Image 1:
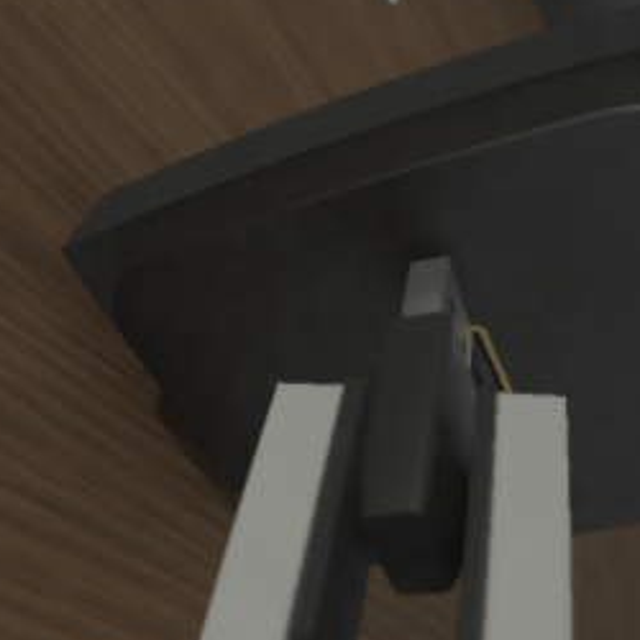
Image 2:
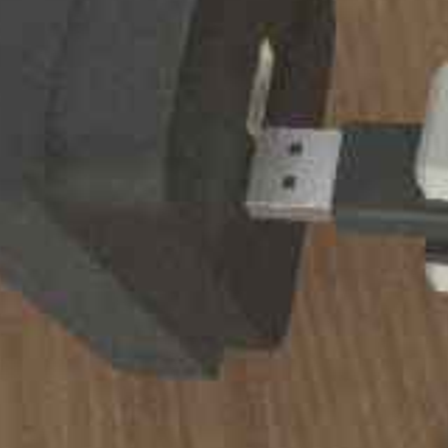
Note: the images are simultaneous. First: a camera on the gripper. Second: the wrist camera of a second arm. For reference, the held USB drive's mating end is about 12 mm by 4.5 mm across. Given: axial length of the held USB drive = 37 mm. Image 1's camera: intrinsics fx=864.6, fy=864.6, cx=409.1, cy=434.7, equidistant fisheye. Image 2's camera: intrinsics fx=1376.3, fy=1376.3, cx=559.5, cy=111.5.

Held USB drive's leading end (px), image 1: (442, 300)
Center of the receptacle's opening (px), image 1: (476, 372)
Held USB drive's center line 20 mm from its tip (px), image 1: (427, 419)
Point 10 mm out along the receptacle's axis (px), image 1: (469, 427)
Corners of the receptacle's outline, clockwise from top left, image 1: (438, 339), (478, 329), (511, 404), (474, 412)
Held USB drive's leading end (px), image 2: (254, 171)
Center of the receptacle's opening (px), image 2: (260, 89)
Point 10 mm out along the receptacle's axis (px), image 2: (330, 95)
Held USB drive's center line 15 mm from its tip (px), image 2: (362, 177)
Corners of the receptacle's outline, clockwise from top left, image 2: (264, 41), (271, 57), (256, 138), (249, 123)
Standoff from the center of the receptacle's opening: 1.4 mm
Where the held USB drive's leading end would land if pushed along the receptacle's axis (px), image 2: (244, 170)
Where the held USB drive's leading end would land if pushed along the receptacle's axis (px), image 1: (443, 293)
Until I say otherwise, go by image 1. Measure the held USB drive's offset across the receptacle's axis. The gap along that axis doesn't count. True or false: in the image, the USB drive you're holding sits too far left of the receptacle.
True
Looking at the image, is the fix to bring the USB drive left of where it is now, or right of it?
The fix is to bring it right.
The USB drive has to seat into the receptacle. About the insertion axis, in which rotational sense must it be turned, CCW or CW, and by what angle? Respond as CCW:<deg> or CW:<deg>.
CCW:7
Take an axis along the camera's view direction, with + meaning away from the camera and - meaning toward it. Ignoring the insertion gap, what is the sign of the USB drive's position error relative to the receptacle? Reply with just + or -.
-
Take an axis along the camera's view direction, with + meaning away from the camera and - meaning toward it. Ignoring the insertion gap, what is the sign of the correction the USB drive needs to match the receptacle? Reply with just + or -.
+
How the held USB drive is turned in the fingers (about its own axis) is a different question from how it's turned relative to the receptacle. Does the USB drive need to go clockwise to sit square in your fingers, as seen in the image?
Yes
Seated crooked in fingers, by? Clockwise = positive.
-14°
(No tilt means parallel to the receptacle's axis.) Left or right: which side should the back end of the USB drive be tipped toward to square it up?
Left
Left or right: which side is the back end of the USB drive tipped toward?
Right
